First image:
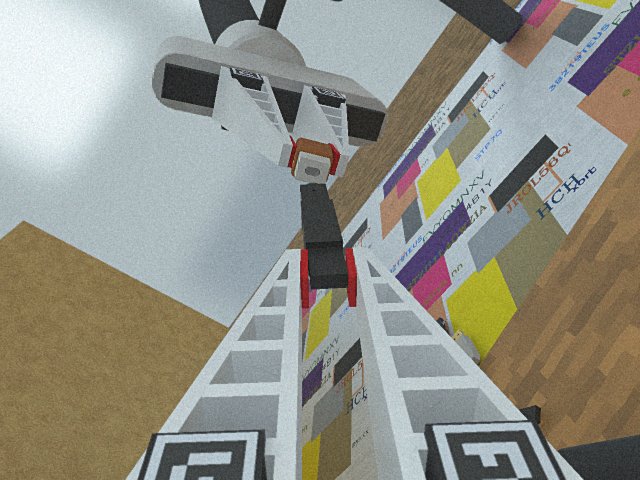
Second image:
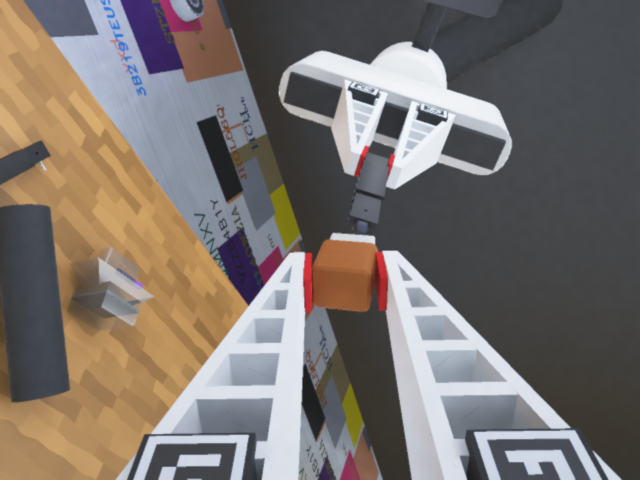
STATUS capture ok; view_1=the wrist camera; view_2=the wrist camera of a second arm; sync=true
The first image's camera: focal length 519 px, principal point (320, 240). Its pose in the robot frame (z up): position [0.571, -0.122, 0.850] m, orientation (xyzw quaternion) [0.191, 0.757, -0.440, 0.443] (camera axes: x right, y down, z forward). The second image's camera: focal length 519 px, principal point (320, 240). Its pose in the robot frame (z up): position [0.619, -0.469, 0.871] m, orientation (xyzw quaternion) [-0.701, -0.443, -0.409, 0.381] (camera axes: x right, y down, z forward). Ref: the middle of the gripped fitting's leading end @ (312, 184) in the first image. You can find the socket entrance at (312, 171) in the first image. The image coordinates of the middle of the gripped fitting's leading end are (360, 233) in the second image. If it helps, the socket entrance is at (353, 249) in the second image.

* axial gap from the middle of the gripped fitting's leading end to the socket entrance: 1.3 cm
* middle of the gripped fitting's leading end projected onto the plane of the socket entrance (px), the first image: (311, 173)
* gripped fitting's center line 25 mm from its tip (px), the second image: (366, 203)

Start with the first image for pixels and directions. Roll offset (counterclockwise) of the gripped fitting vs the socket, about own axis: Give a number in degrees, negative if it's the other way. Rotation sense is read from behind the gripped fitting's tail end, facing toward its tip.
+16.3

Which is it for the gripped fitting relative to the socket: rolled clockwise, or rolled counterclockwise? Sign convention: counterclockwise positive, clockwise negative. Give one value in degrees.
+16.3
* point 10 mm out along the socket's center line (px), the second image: (358, 234)

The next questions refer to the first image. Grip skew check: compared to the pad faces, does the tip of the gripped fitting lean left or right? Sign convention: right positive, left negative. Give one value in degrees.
-2.8
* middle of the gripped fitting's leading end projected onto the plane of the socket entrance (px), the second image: (354, 252)

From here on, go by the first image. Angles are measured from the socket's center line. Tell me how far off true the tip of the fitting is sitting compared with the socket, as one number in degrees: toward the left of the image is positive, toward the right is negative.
2.4°

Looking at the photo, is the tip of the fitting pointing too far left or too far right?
It's pointing too far left.

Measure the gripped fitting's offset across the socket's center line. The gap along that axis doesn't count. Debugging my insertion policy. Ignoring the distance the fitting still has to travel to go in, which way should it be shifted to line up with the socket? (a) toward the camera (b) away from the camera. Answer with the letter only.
a

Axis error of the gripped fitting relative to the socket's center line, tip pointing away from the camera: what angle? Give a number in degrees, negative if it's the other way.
-0.4
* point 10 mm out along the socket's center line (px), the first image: (313, 179)
